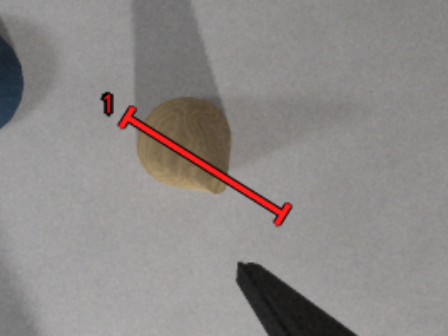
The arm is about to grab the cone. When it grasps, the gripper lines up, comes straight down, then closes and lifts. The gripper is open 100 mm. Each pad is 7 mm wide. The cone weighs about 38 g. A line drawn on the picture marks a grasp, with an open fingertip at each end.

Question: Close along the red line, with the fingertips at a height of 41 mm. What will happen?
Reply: It's held firmly, and lifts cleanly.
